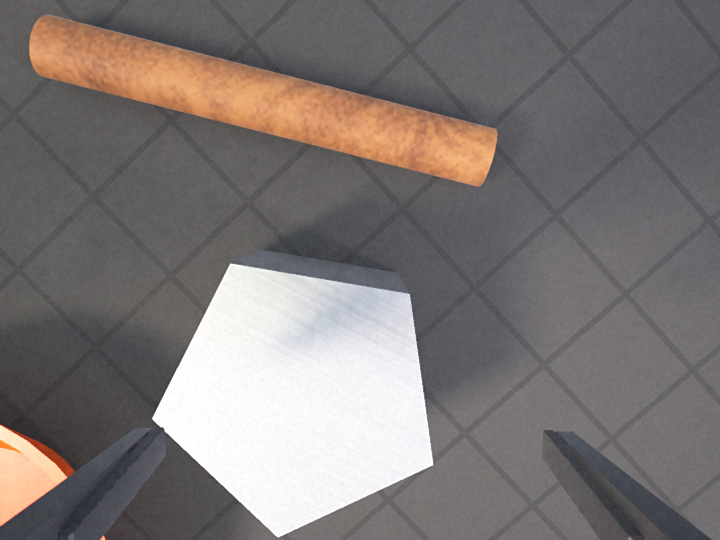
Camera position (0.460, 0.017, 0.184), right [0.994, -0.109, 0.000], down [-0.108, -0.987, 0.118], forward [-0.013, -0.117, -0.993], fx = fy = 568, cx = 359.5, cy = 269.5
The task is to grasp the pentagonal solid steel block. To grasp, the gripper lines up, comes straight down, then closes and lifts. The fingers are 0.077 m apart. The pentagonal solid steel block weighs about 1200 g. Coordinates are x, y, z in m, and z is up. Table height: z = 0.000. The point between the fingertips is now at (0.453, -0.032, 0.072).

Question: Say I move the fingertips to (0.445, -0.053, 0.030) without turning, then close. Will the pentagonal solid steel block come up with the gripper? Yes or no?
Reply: No
